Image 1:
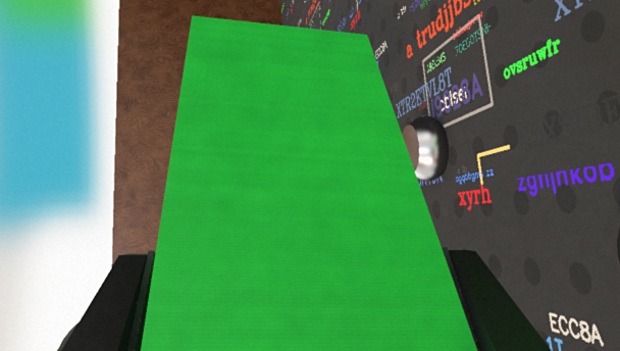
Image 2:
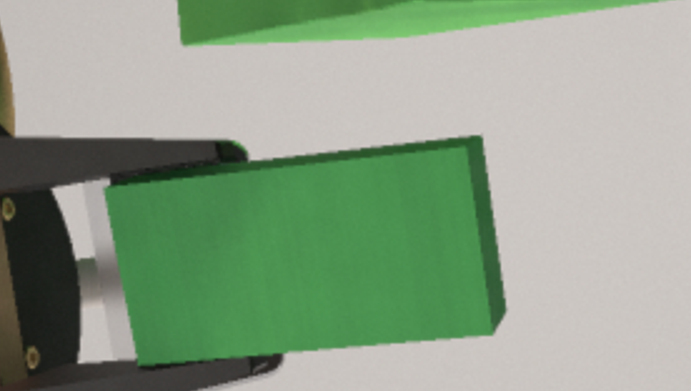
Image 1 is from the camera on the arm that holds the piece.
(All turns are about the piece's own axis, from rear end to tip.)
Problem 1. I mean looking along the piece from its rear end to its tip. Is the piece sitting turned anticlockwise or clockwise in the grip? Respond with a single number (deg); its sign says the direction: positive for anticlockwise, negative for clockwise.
-8

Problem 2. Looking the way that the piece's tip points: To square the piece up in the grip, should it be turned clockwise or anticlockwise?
anticlockwise

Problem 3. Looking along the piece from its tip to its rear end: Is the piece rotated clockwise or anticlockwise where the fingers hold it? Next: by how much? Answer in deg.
8° anticlockwise
